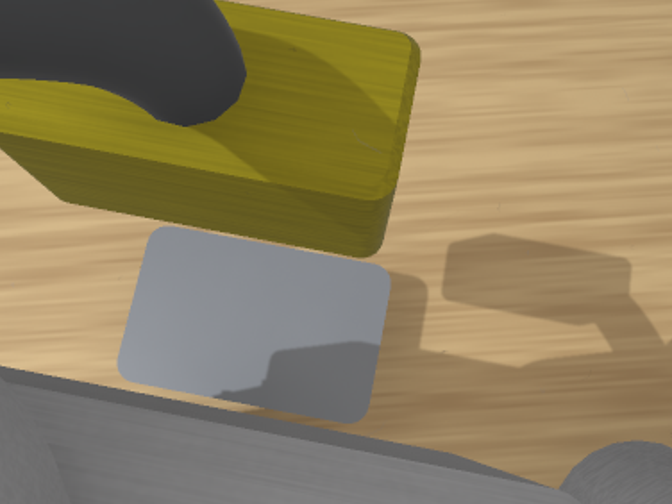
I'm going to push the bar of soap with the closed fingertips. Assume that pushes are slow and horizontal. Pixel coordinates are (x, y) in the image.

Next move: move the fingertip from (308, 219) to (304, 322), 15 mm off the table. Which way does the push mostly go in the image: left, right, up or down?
down

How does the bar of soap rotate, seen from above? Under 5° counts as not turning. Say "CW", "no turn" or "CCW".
CW
